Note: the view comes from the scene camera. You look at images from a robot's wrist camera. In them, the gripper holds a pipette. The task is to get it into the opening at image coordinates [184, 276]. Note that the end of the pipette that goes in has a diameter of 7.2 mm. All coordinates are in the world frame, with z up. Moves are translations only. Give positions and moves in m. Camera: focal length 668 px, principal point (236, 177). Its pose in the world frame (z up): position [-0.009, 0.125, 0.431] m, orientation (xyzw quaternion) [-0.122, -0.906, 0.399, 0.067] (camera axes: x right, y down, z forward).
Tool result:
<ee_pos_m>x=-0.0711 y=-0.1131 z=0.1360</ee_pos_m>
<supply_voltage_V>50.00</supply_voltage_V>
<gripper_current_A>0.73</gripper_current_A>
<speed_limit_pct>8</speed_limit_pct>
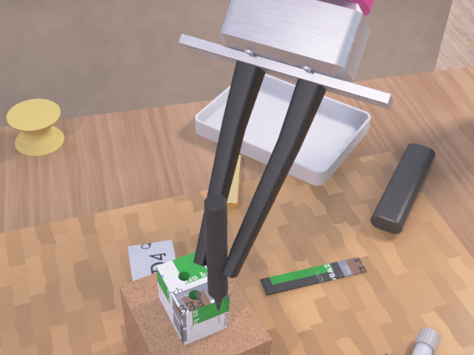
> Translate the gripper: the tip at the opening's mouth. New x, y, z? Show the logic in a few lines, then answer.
Now at x=-0.0711 y=-0.1131 z=0.1360
Move by x=0.0145 y=-0.0313 z=-0.0002
x: -0.0711 + 0.0145 = -0.0566
y: -0.1131 - 0.0313 = -0.1444
z: 0.1360 - 0.0002 = 0.1358
So: x=-0.0566 y=-0.1444 z=0.1358
